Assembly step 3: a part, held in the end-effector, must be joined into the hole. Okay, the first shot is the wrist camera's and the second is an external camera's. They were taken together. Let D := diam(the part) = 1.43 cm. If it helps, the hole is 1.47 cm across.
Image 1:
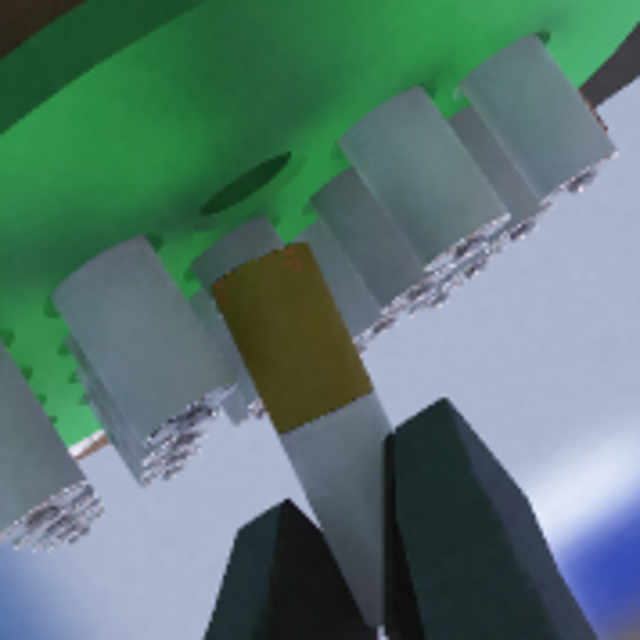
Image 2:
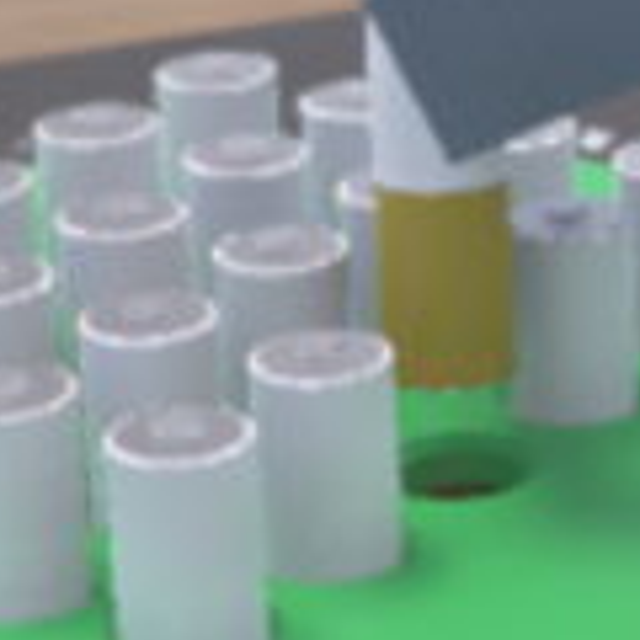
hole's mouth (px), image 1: (250,192)
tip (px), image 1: (258,264)
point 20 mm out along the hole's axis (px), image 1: (333,317)
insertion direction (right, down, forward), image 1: [-0.55, -0.83, -0.07]
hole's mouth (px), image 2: (457,465)
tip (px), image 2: (449,376)
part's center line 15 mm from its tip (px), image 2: (444,239)
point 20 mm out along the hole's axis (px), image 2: (449,291)
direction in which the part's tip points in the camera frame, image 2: [0.02, 0.99, 0.16]
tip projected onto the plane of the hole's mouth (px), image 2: (453,447)
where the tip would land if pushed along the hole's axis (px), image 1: (225,213)
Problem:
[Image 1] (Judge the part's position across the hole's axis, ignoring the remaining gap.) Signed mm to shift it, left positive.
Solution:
-4.3 mm
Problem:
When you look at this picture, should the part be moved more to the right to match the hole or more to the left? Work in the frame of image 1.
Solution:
right
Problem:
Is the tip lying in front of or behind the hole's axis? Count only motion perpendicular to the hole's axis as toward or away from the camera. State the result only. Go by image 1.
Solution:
behind
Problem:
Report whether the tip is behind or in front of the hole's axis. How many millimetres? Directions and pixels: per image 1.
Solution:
1.9 mm behind
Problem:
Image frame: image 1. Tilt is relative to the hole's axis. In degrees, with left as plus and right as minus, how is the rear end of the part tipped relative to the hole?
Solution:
+9°
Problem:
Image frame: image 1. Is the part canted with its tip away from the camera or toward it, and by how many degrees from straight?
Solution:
Tip toward the camera, 3°
